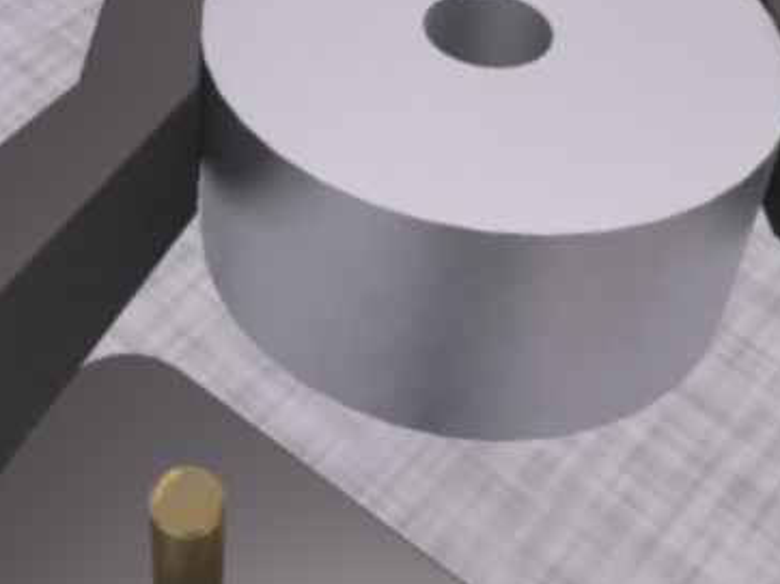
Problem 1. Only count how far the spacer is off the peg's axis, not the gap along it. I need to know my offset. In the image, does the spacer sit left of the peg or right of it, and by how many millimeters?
Right of it, 21 mm
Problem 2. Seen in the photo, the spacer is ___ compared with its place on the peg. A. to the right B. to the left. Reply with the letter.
A
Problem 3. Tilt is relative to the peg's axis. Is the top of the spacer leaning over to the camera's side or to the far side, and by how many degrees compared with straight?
To the far side, 8 degrees.
